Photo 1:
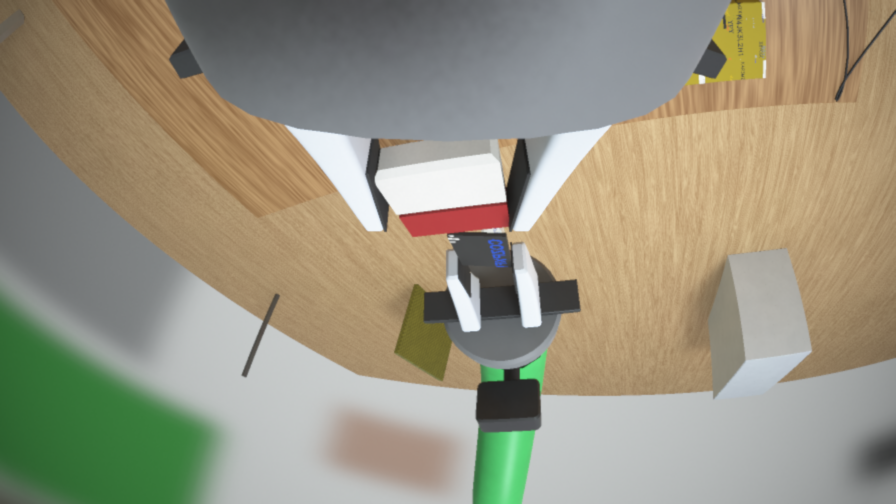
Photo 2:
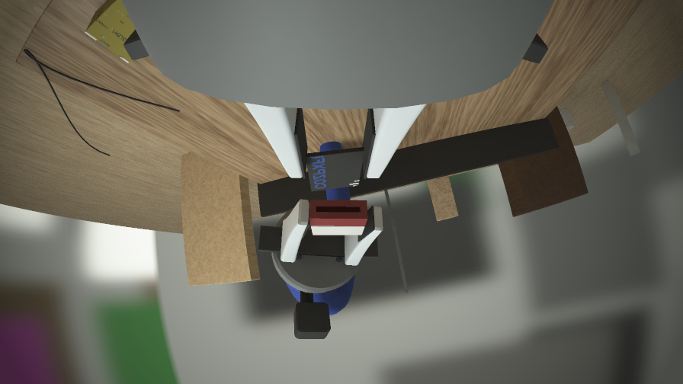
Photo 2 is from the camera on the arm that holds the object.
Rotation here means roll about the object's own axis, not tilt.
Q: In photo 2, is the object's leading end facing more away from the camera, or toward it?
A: away
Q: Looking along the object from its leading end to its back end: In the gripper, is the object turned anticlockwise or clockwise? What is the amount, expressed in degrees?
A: clockwise, 8°
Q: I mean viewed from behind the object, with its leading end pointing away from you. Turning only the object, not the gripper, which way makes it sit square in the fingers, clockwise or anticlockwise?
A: clockwise
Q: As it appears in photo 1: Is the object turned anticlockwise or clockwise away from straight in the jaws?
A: clockwise
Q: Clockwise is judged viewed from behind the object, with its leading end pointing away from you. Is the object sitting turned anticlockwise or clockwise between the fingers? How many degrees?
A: anticlockwise, 8°
